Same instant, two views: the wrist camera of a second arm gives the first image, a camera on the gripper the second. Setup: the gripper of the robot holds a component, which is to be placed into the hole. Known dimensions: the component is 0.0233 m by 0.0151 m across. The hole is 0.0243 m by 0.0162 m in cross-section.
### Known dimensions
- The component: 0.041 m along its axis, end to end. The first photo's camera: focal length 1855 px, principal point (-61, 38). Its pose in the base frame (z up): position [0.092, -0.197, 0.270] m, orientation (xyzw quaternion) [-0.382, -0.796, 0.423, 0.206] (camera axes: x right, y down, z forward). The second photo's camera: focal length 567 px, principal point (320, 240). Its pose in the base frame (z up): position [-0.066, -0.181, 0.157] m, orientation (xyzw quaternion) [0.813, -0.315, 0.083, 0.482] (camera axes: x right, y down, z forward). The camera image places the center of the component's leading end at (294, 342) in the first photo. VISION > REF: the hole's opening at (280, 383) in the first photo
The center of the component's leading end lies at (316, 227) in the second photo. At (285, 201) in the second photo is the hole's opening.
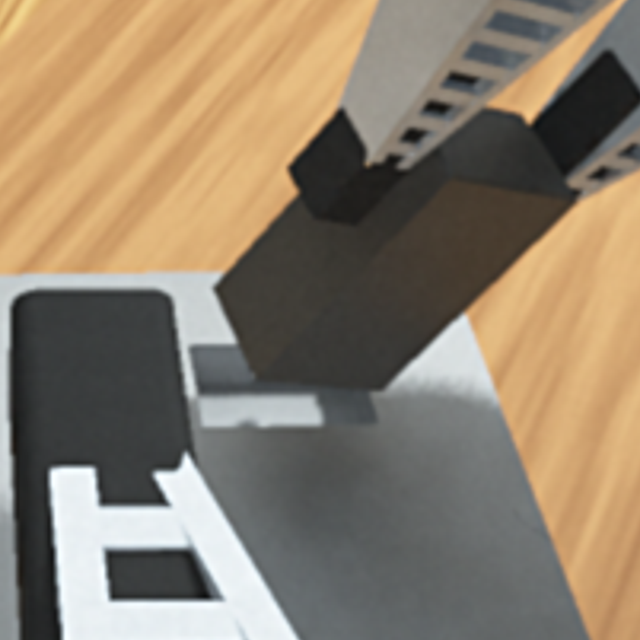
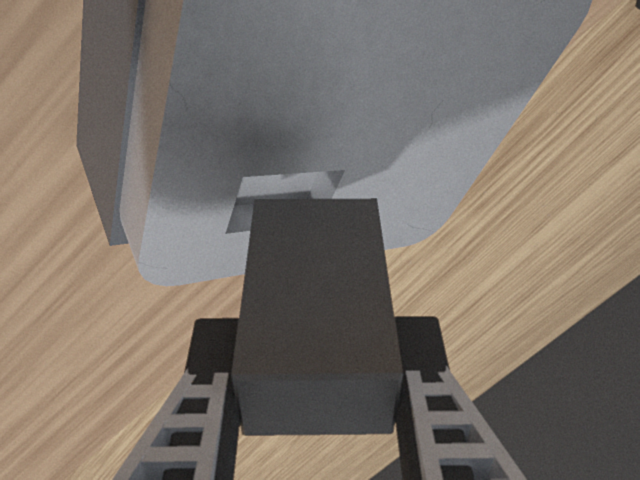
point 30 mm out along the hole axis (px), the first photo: (305, 218)
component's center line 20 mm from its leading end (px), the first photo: (384, 249)
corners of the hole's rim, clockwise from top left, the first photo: (186, 344), (354, 342), (379, 424), (203, 426)
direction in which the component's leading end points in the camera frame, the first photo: [-0.48, 0.69, 0.54]
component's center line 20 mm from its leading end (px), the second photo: (316, 301)
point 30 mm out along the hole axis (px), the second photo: (351, 313)
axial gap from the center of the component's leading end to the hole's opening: 11.6 mm
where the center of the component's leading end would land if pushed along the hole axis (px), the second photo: (291, 187)
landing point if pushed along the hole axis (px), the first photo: (285, 404)

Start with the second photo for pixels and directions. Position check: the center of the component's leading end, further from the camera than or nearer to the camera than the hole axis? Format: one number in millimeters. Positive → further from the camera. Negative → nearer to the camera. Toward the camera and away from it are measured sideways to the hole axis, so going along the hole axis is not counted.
-3.1

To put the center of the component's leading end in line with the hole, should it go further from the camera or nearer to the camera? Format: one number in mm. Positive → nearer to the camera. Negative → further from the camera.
-3.1

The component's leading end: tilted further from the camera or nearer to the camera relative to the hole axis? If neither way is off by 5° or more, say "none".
further

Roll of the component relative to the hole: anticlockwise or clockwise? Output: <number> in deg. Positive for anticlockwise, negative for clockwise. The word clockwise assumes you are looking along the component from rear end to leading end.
18

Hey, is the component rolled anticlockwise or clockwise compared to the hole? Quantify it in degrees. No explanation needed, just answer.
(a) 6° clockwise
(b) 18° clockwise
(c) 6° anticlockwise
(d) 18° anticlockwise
d

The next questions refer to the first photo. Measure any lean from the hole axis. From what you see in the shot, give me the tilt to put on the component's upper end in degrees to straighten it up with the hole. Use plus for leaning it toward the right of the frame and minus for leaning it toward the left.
-29°

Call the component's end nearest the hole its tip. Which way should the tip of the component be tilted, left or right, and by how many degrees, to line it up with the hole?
Right, 29 degrees

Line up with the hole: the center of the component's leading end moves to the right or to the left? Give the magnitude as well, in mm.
1.0 mm left

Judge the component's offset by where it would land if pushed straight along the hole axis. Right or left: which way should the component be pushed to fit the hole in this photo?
It should be pushed to the left.
